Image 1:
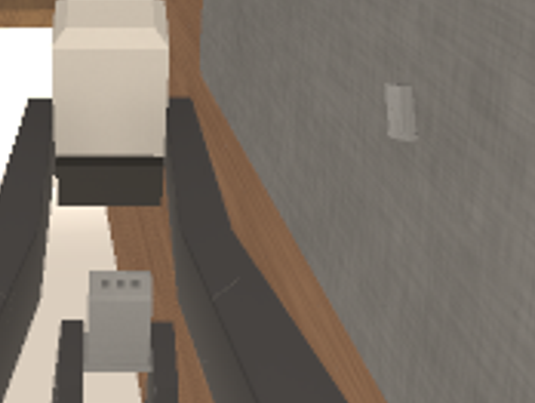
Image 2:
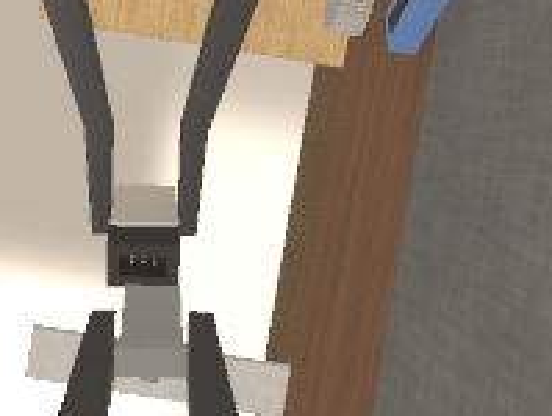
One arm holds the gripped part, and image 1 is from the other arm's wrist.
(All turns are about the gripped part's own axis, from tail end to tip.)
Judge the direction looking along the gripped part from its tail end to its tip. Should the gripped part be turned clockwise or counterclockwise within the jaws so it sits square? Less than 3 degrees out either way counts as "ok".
ok
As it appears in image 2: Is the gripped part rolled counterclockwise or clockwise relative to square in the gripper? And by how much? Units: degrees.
0 degrees
